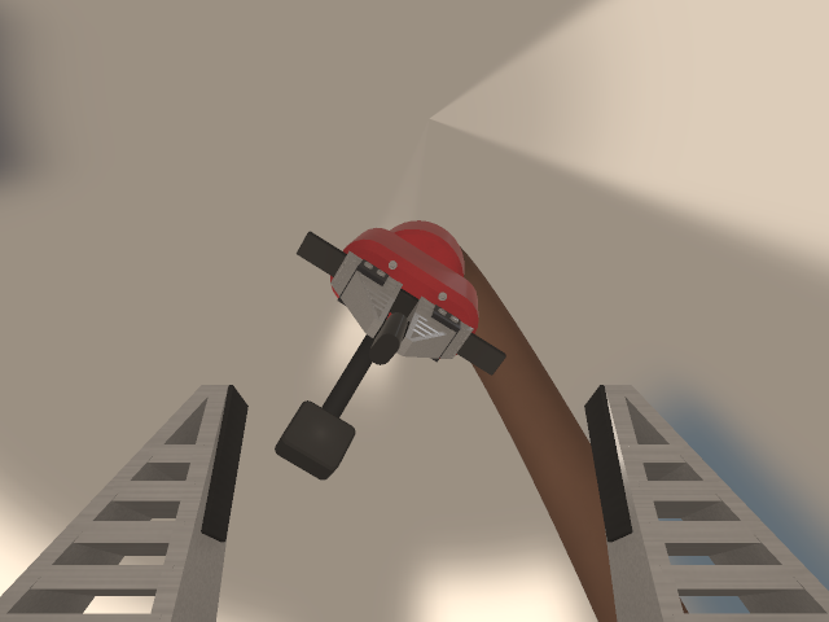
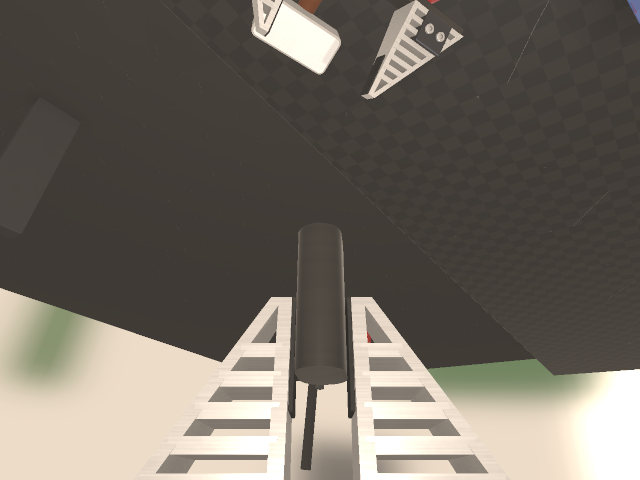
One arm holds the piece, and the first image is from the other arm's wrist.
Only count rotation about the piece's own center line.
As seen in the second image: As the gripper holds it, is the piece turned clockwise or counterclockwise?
counterclockwise
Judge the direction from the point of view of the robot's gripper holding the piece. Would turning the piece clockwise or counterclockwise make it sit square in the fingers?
clockwise
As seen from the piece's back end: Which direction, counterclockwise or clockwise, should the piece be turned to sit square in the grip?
clockwise
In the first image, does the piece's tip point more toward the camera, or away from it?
toward
